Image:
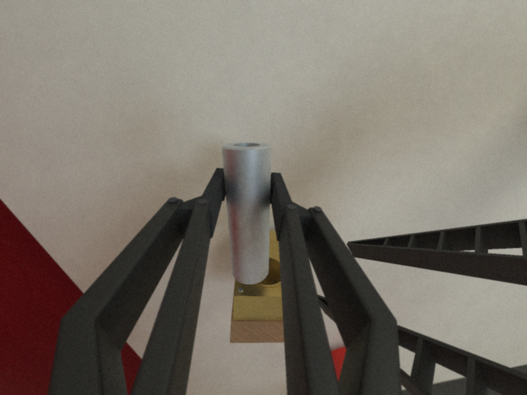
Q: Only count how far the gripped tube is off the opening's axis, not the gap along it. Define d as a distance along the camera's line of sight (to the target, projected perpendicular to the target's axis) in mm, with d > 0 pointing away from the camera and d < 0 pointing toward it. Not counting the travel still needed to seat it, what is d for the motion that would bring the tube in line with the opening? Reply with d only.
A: 14

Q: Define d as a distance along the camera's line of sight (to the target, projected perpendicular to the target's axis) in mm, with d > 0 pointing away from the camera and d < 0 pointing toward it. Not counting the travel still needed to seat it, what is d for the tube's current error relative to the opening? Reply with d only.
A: -14

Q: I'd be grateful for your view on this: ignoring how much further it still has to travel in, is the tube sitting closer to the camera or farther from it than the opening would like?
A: closer

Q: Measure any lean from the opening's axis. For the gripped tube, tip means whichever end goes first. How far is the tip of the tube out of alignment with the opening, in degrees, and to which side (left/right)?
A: 5.4 degrees, right

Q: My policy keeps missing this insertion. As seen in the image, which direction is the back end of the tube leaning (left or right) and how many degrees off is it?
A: Left, 5.4 degrees

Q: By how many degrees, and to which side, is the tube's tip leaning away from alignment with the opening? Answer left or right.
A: 5.4 degrees, right

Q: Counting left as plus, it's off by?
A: 15 mm

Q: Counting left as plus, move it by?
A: -15 mm
